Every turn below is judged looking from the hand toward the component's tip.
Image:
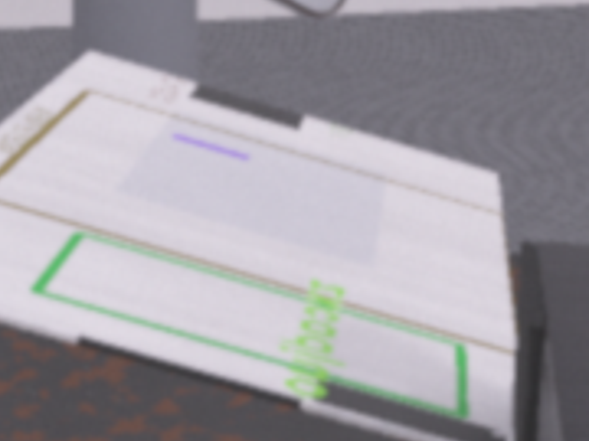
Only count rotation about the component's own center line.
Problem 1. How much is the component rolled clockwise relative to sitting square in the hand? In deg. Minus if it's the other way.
+16
